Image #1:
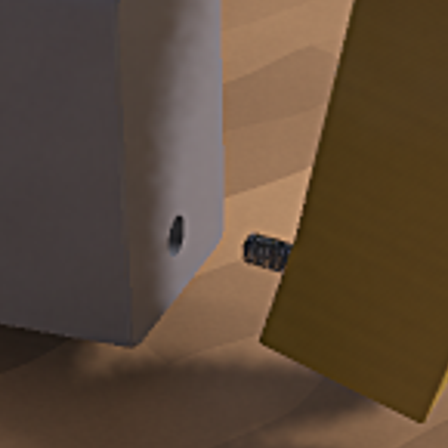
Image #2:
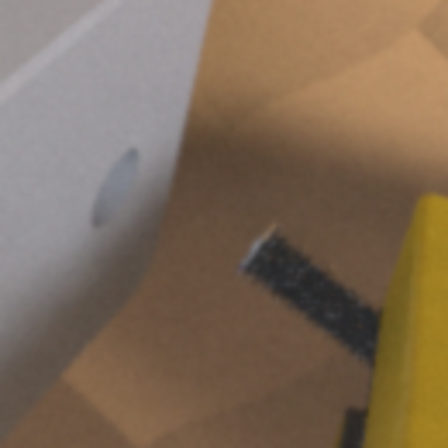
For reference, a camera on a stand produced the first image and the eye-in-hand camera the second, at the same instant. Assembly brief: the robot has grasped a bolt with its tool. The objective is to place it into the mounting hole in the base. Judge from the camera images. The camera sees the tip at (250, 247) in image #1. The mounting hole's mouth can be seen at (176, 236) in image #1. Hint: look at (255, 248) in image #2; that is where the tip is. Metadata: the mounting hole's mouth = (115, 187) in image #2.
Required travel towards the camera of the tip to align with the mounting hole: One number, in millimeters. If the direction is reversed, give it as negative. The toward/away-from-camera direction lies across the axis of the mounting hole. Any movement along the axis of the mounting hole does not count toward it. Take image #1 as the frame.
+0.5

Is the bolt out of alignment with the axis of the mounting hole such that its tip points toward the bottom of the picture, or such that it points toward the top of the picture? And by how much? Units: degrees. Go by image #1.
Up, 5.5 deg

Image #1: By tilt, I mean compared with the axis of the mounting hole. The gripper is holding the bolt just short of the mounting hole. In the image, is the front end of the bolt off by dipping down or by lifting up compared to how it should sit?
up

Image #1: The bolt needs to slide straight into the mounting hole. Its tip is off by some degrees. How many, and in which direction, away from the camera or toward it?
13.1 degrees, away from the camera.

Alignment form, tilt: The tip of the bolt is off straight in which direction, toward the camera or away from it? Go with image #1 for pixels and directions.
The tip is off straight by 13.1° away from the camera.
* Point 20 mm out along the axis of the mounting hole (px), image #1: (330, 263)
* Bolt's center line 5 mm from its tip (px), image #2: (321, 299)
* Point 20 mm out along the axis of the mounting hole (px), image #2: (408, 330)
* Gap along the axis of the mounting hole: 9.5 mm
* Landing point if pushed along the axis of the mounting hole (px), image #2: (117, 181)
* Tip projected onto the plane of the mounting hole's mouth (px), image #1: (177, 235)
